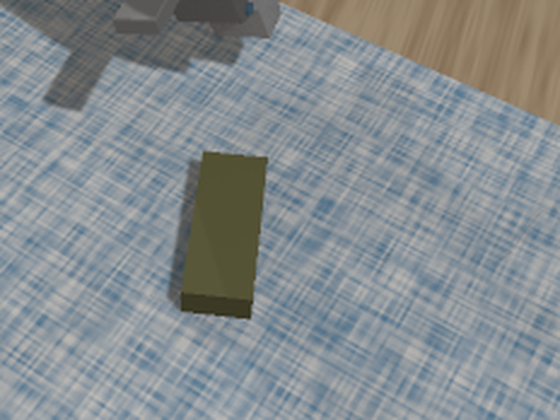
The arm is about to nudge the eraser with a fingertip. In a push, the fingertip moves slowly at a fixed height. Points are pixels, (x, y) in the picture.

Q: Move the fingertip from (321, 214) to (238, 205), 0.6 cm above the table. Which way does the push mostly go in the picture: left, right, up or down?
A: left

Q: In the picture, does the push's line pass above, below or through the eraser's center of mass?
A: Above it

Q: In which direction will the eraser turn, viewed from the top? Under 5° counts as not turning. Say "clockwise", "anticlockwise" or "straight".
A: anticlockwise
